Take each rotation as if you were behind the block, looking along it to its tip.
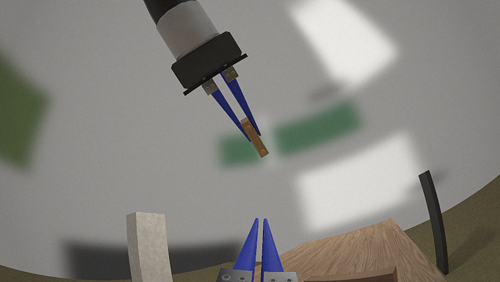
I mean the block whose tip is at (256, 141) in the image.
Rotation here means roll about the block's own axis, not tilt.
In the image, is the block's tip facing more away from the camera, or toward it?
Toward
